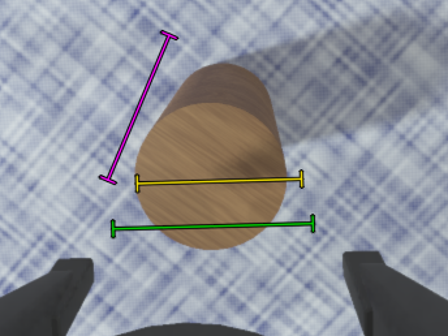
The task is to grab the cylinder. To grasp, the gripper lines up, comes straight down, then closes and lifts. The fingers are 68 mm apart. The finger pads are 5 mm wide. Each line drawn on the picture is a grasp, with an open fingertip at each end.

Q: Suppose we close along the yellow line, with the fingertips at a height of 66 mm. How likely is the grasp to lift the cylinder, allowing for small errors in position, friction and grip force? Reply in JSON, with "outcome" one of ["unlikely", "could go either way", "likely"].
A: {"outcome": "likely"}
